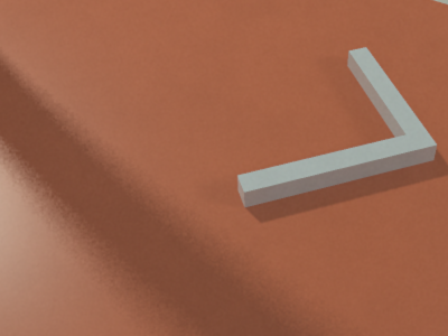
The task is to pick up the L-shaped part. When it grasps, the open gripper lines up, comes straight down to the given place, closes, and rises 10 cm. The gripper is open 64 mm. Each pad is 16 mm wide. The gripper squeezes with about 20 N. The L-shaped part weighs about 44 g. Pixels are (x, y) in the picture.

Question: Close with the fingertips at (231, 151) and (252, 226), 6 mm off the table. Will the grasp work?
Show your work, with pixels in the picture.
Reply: Way in: clear.
The fingers overlap it by 8 mm from their tips.
Width at the pads: 14 mm
Once gripped, the pads press on it head-on.
Weight: about 44 g
Center of mass: (358, 135), 90 mm horizontally from the middle of where it's gripped
The pads can hold that.
Answer: Yes
